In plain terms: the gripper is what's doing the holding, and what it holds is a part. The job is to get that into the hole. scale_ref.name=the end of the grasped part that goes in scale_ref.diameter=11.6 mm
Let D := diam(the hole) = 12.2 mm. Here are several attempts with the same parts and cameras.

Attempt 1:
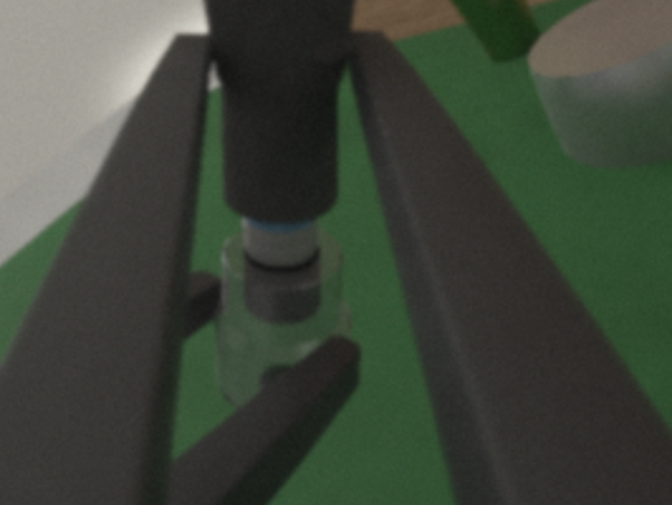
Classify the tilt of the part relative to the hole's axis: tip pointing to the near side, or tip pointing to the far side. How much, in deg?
0 degrees

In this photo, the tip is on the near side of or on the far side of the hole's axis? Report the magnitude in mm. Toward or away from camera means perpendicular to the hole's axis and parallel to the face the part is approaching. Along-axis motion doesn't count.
0 mm

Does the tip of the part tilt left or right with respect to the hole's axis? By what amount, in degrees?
0 degrees

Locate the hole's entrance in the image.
(282, 251)

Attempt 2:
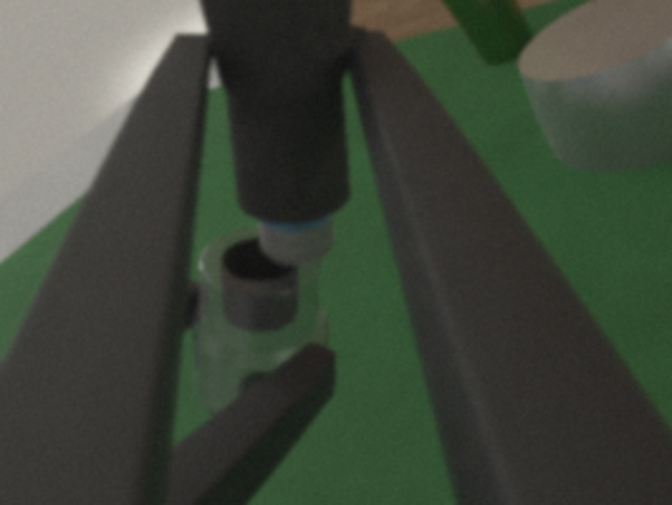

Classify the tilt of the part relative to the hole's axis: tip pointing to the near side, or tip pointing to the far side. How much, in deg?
0 degrees

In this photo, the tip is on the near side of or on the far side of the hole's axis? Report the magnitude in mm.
0 mm

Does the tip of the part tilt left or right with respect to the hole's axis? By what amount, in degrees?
right, 5 degrees

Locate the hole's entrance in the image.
(259, 259)
